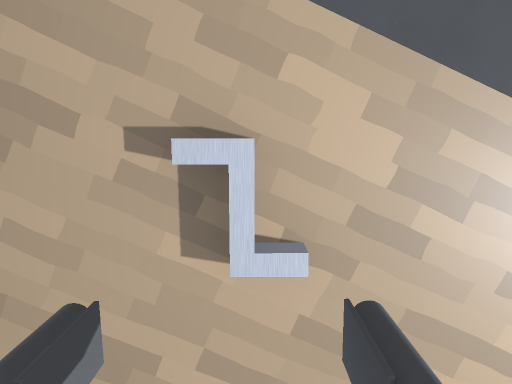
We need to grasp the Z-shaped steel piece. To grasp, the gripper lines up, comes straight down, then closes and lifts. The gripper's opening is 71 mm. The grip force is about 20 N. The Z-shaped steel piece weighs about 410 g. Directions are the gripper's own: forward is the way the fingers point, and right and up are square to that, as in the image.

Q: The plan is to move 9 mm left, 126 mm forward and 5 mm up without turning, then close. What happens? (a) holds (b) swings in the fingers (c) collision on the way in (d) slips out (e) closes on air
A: a

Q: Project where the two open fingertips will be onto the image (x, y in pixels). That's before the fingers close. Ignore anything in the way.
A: [172, 218] and [280, 217]

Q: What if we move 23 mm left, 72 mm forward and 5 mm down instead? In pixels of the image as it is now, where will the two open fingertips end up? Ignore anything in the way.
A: [119, 261] and [259, 260]
